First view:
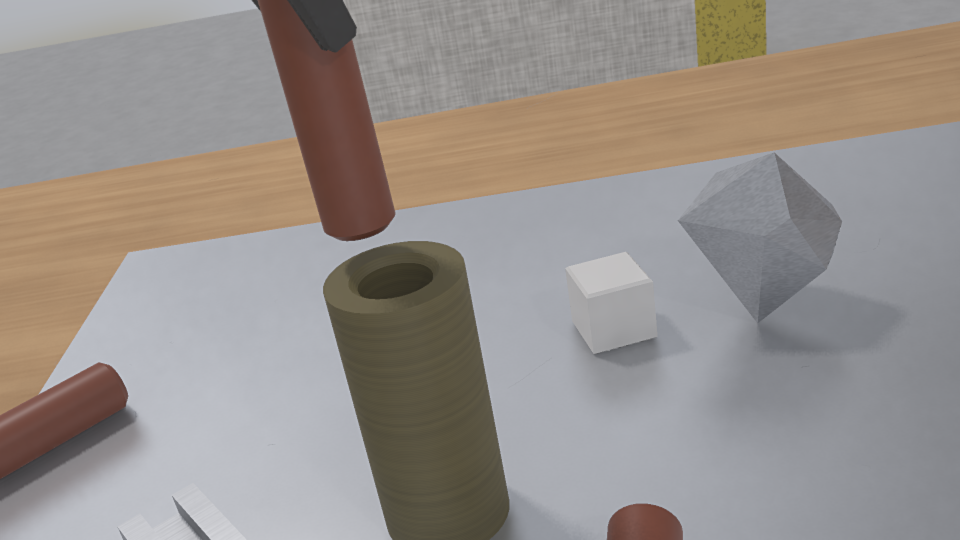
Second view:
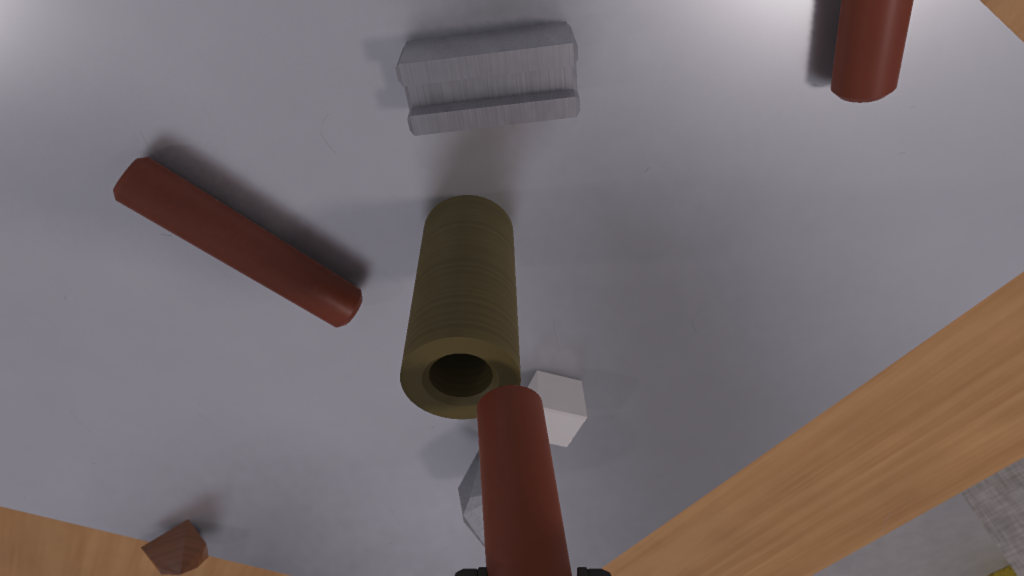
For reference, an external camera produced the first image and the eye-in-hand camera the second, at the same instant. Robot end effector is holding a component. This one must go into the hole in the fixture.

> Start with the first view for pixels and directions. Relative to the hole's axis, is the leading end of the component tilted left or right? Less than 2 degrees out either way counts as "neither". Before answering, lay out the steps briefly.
Leading end at [361, 229]
30 mm back along its center line: [327, 99]
If it were straight, that would be at [330, 100]
The difference has a component of 3.5 px left
At about 4.83 px/mm, that's 3.5 / 4.83 = 0.7 mm
Its tail end leans asin(0.7 / 30) = 1° that way, so its leading end points right
Answer: neither
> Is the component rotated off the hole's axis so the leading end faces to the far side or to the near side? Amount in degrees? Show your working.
If it were straight, the component would be seen about 65° from end-on
It's seen about 69° from end-on
Its tail end leans 69 - 65 = 4° to the far side, so its leading end points to the near side
Answer: Near side, 4 degrees
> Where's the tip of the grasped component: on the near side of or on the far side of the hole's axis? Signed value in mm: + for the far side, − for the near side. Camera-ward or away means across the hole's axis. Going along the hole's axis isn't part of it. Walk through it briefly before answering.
The first view: leading end at [361, 229], hole at [393, 275]
The second view: leading end at [509, 401], hole at [460, 380]
Let g be the gap along the axis, d the offset away from the first view's camera, and s the offset to the right in the first view
s ≈ -4.5 mm
In the first view it looks 11.5 mm out along the axis: 0.89 g + 0.46 d + 0.01 s = 11.5
In the second view it looks 12.3 mm across the axis (right is positive): 0.96 d - 0.29 s = 12.3
Solving: g = 7.1 mm, d = 11.5 mm
Answer: 11.5
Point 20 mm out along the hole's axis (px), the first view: [374, 191]
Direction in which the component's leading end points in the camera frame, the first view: [0.19, 0.89, 0.42]
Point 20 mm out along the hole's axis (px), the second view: [457, 445]
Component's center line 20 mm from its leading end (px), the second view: [517, 470]
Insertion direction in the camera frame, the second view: [-0.02, -0.62, 0.78]
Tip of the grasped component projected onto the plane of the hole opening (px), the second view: [508, 380]
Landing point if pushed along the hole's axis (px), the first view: [368, 256]
